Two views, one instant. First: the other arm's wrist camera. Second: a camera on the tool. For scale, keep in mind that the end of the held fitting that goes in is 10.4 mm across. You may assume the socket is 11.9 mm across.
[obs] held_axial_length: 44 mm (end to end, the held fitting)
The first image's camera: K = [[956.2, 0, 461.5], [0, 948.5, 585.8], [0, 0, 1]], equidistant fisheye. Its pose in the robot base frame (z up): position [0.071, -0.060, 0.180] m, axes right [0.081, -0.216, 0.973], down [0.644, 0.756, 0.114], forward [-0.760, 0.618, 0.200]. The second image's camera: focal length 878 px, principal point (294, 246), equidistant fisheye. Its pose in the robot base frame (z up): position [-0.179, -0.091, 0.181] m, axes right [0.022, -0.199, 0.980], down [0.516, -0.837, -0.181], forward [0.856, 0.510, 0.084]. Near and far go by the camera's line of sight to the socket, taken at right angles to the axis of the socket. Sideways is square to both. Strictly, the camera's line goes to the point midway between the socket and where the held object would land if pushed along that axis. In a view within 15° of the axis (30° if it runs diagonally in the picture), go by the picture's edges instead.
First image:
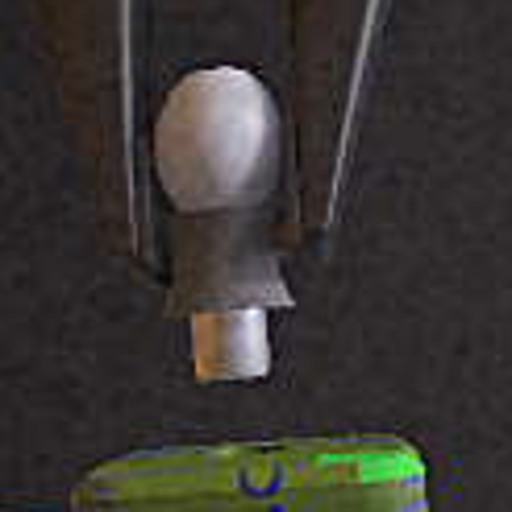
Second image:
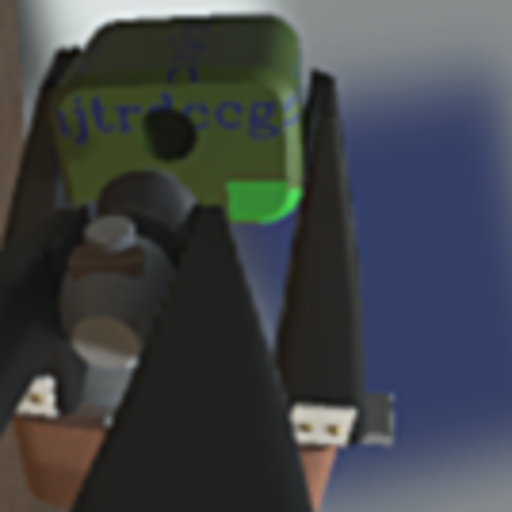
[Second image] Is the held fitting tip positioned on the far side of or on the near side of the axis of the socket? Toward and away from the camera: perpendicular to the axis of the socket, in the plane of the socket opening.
Far side

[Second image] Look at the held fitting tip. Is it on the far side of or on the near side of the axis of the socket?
Far side
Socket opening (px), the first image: (249, 450)
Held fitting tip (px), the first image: (233, 377)
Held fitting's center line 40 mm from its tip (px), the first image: (217, 102)
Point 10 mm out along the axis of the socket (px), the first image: (244, 383)
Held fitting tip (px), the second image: (156, 190)
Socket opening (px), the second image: (167, 135)
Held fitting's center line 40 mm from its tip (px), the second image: (110, 326)
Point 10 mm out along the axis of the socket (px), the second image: (158, 160)
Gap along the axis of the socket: 11.2 mm
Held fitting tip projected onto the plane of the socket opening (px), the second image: (166, 161)
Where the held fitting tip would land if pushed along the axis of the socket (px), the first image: (238, 455)

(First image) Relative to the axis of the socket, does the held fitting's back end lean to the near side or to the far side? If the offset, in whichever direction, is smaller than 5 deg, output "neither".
neither
